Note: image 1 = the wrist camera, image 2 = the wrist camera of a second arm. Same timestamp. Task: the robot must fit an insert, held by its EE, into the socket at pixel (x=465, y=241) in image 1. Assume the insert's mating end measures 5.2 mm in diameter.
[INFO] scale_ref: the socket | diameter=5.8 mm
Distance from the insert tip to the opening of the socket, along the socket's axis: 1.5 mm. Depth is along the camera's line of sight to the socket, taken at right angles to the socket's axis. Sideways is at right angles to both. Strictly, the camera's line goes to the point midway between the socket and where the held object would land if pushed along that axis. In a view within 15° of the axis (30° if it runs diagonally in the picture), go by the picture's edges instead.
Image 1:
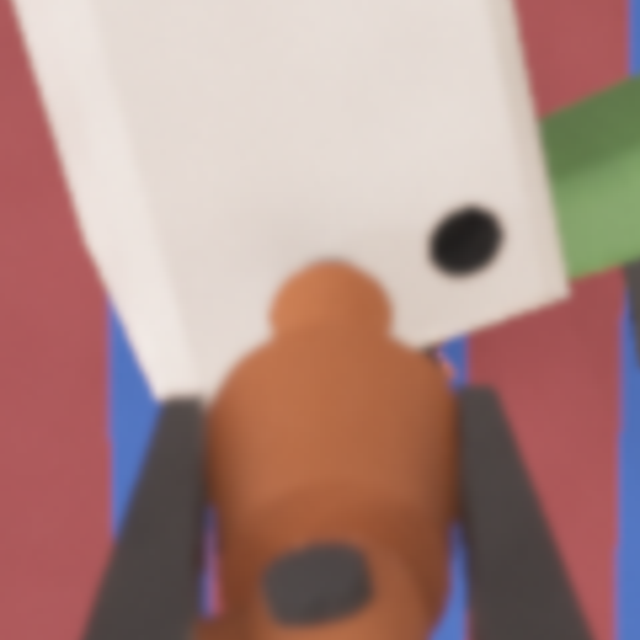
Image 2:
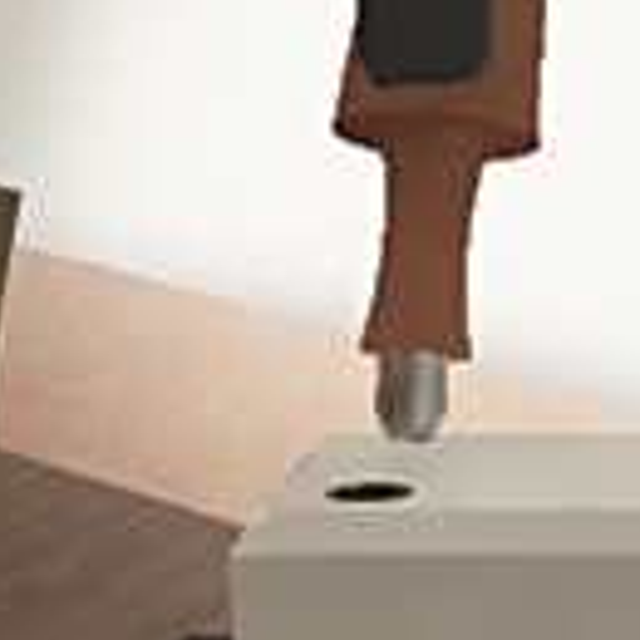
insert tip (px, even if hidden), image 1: [330, 277]
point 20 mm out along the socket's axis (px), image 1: [569, 381]
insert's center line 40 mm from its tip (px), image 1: [336, 605]
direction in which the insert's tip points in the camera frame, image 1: [-0.02, -0.43, 0.90]
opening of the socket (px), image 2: [369, 492]
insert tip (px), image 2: [407, 440]
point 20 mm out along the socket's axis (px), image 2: [361, 183]
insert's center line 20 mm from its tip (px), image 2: [432, 165]
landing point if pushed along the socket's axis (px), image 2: [408, 460]
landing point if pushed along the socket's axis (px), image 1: [324, 267]

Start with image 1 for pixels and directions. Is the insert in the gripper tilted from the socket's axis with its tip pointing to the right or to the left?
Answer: right

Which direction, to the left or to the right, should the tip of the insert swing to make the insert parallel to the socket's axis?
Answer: left

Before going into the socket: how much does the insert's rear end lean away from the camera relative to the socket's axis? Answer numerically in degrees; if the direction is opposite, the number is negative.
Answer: -9
